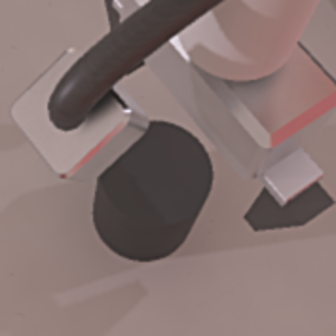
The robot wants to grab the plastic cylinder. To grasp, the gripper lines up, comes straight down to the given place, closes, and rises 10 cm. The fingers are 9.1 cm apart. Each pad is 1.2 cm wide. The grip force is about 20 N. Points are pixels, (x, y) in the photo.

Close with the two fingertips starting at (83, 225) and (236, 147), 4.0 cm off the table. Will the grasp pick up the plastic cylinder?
Yes.
